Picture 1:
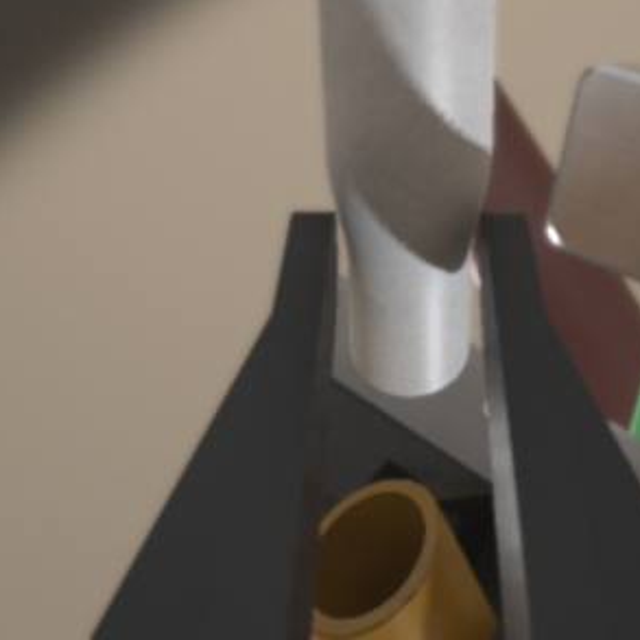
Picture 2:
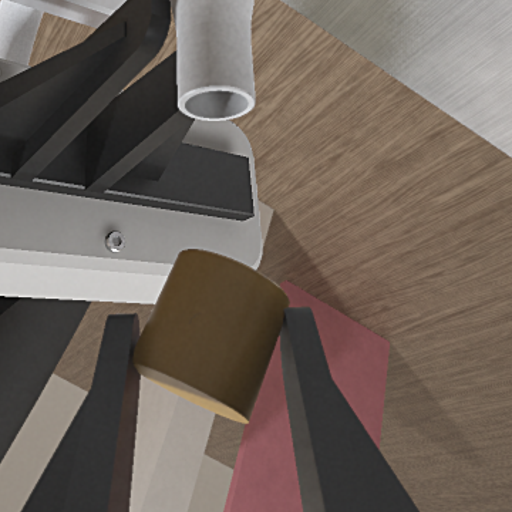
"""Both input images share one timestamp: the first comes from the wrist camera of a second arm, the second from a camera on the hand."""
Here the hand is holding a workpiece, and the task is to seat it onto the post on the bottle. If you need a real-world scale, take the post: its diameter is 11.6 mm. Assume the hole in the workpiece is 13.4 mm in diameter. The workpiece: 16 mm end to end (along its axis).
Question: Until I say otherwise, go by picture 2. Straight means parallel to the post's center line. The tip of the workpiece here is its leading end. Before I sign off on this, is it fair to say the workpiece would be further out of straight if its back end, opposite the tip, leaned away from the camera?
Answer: No

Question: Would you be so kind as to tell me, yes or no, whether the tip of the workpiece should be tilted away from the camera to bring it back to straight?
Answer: No

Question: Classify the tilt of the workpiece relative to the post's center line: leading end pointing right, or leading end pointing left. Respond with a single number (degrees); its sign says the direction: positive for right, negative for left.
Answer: +25

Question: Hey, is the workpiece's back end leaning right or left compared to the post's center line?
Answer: left

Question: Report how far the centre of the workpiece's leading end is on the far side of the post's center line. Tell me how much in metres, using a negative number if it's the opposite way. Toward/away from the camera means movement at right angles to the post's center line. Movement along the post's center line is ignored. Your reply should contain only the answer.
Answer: +0.006

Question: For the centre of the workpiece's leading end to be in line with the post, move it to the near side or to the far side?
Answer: near side

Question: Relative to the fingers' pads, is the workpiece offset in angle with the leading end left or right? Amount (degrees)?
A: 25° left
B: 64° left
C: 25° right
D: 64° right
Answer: C

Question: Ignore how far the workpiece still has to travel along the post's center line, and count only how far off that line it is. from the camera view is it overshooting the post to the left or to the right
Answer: to the right

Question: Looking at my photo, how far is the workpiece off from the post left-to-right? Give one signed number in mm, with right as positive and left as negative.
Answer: +1 mm
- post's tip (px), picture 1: (409, 344)
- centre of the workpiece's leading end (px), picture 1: (366, 551)
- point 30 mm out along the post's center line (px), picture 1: (411, 550)
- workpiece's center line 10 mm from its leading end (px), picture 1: (406, 626)
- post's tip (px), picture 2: (216, 105)
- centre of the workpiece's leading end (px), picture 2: (233, 278)
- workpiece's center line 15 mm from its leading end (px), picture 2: (188, 388)
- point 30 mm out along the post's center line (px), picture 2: (226, 320)
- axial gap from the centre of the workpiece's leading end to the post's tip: 0.024 m
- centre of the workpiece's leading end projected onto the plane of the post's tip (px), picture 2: (225, 121)
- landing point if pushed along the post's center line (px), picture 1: (360, 380)

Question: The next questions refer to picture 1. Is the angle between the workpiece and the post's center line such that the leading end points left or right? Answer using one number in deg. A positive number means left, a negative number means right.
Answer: +23

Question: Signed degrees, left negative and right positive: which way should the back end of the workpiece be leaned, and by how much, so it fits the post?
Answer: -23°

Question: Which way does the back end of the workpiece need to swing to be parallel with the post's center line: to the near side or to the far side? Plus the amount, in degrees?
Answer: far side, 12°
